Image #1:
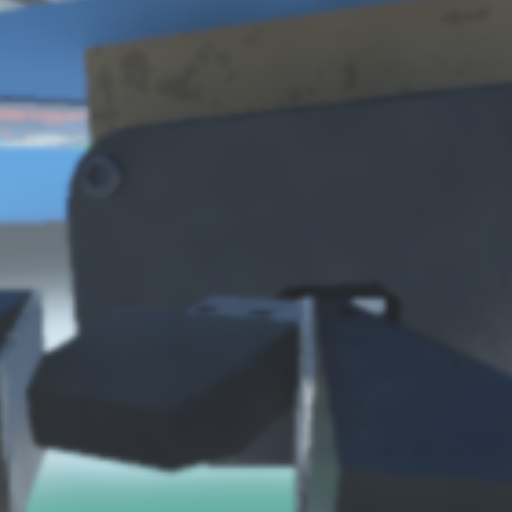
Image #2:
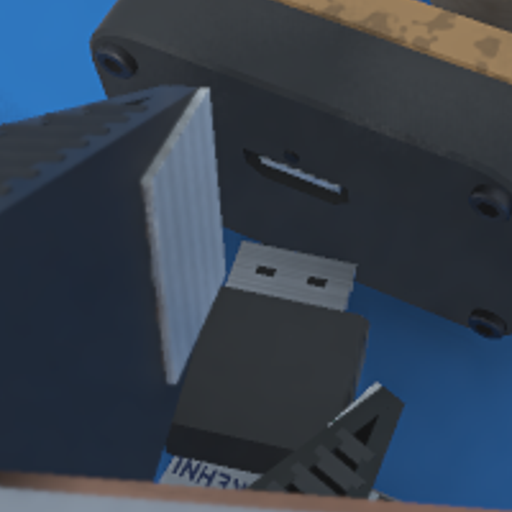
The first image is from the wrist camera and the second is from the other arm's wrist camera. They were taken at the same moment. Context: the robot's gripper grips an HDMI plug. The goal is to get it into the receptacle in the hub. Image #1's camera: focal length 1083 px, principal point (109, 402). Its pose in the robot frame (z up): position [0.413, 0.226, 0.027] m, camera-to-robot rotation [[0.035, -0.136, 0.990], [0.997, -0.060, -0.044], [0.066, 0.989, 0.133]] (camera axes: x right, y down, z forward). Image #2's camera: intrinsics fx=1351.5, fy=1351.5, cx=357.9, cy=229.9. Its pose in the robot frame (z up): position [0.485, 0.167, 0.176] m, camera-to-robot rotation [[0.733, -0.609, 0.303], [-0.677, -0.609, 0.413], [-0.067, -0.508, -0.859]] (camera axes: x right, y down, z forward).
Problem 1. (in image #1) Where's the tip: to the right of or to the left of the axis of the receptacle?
Left

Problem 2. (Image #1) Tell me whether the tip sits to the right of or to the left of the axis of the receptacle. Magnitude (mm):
5.9 mm left

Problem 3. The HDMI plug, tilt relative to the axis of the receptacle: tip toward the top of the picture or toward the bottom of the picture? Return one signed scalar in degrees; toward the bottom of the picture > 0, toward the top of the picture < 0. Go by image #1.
-16
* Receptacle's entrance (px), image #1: (332, 308)
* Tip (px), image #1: (255, 317)
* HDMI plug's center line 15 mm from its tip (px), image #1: (179, 371)
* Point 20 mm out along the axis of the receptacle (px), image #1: (290, 322)
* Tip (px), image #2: (298, 263)
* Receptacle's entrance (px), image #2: (296, 179)
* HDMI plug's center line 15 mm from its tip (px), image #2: (267, 357)
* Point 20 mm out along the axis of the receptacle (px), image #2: (217, 309)
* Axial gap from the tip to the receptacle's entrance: 10.5 mm
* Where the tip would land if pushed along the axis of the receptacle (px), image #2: (338, 196)
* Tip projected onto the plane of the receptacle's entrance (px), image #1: (280, 310)

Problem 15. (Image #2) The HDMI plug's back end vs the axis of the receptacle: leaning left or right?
Right

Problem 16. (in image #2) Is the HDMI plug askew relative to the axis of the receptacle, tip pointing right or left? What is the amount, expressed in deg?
9° left
